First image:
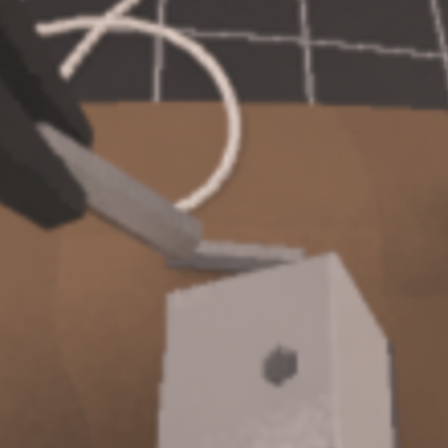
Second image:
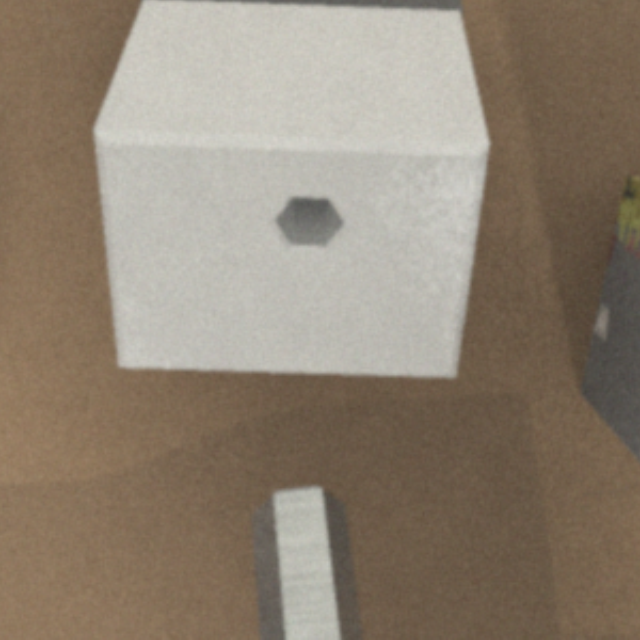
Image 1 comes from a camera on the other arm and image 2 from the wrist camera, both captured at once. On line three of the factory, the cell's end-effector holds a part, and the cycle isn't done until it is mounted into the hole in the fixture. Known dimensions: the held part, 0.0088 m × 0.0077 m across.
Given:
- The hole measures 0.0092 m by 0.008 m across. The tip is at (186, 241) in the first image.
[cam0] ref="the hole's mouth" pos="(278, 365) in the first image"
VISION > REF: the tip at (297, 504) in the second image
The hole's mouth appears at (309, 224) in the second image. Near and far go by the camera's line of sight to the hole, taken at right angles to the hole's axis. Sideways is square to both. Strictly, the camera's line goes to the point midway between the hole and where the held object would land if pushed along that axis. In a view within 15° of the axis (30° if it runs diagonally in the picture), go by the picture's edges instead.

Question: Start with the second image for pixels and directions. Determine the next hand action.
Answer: Tilt the part's rear end 8.0° left and 12.5° to the near side, pivoting on its tip. Roll it 2.4° clockwise, as seen from its rear end. Move the part 1.0 mm to the far side. Then slide it straight in.
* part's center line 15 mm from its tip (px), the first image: (128, 206)
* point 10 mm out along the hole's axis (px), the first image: (259, 341)
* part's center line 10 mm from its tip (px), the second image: (309, 614)
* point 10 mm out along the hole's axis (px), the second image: (307, 274)
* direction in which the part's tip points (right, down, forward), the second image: [-0.13, -0.70, 0.70]
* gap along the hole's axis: 44.2 mm
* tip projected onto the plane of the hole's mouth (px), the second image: (310, 218)
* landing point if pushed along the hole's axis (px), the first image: (282, 365)
